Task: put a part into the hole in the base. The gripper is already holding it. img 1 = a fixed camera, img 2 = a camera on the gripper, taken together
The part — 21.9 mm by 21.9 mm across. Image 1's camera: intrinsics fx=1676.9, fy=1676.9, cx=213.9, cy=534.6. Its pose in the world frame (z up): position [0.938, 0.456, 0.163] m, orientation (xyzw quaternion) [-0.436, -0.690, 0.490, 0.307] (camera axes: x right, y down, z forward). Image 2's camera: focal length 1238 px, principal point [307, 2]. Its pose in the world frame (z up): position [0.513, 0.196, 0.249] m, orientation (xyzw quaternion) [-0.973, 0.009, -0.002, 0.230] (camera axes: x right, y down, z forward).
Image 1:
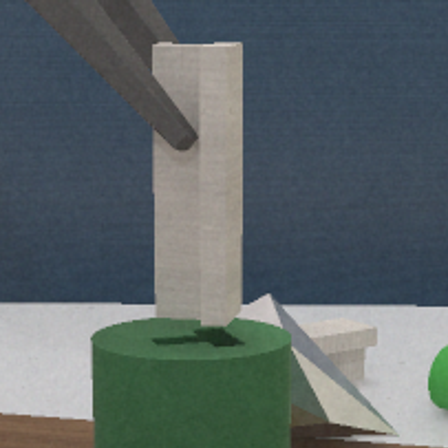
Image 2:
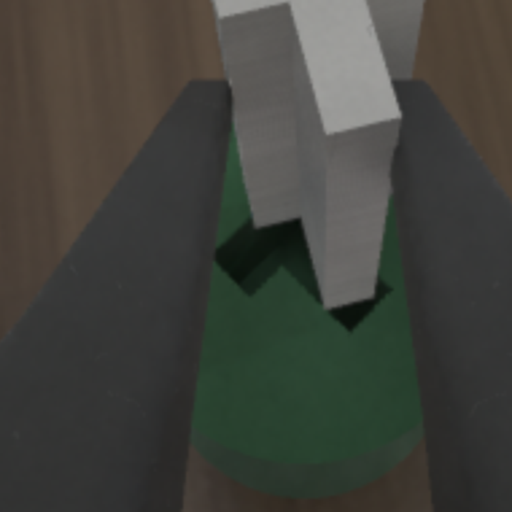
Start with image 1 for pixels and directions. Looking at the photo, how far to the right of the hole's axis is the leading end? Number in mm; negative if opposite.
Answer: +0.6
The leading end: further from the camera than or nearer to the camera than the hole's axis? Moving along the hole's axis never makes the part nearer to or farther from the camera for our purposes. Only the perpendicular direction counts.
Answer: nearer
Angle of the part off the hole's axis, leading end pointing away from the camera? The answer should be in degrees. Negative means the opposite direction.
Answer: -1
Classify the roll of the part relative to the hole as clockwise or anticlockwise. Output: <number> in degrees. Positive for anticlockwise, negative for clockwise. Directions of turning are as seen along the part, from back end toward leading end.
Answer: -30
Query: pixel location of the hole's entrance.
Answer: [194, 338]
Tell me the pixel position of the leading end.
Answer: [196, 316]
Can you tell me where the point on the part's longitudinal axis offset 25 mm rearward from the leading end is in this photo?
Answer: [195, 227]
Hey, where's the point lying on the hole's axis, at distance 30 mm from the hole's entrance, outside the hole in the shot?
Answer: [193, 233]
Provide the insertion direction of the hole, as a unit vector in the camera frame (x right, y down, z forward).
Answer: [0.00, 0.94, 0.33]
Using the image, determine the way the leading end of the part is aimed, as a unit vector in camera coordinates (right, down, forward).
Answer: [0.00, 0.95, 0.32]
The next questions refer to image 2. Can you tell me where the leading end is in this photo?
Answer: [330, 233]
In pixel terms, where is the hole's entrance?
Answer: [316, 256]
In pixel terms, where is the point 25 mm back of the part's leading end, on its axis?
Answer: [331, 181]
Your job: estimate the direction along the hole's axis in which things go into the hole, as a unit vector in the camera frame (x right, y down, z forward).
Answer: [0.00, 0.45, 0.89]
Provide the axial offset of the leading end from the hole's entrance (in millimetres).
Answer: 7.0
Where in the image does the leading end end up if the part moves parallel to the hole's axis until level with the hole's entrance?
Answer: [329, 246]
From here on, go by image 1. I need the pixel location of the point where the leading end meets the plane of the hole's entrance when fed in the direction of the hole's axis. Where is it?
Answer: [196, 340]
